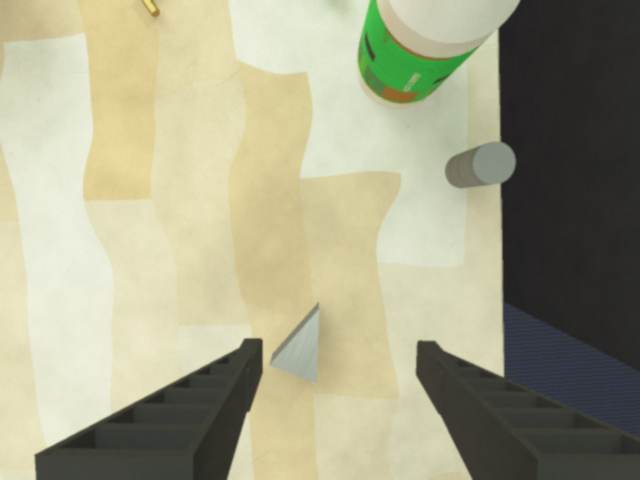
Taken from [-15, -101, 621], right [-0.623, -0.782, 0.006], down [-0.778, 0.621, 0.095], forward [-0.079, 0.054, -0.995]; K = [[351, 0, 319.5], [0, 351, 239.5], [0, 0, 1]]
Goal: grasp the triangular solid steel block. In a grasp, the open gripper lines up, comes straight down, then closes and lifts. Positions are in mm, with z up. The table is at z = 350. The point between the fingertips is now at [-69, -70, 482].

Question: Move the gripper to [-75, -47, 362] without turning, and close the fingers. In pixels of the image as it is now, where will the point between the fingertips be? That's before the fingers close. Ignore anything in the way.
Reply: [310, 313]

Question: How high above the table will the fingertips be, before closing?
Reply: 12 mm

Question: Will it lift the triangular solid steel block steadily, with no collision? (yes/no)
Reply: yes

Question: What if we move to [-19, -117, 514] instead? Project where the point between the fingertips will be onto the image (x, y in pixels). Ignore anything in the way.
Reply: [366, 185]

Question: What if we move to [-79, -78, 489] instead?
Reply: [371, 370]

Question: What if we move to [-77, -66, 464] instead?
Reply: [339, 358]

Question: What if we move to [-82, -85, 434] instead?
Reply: [370, 320]

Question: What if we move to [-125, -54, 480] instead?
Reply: [390, 474]

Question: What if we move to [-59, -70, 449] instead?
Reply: [323, 314]

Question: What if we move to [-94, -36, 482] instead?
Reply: [312, 450]

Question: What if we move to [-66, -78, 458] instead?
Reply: [346, 320]
